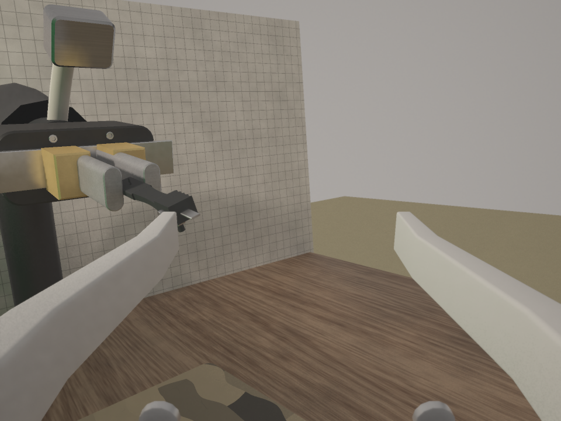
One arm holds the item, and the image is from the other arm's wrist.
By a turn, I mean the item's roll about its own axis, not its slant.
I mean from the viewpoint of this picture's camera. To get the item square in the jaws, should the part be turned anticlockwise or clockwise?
Clockwise

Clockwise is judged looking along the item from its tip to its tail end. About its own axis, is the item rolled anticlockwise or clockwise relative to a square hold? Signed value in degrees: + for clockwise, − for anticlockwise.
-17

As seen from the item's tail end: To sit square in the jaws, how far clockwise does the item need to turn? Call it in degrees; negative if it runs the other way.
-17

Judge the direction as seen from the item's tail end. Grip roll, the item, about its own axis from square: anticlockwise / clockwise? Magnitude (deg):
Clockwise, 17 degrees
